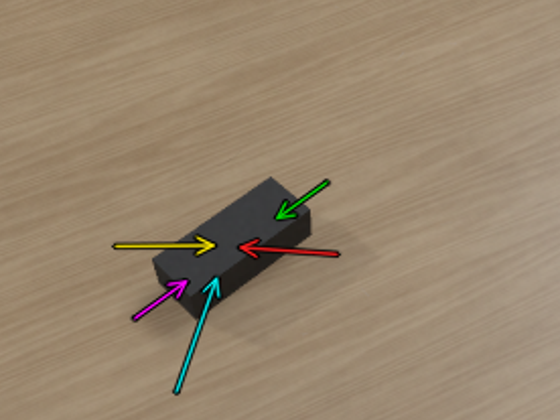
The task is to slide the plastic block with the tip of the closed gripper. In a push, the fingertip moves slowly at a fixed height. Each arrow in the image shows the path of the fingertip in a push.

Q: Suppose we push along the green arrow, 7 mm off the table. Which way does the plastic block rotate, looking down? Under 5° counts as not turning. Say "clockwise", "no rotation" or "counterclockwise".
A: no rotation
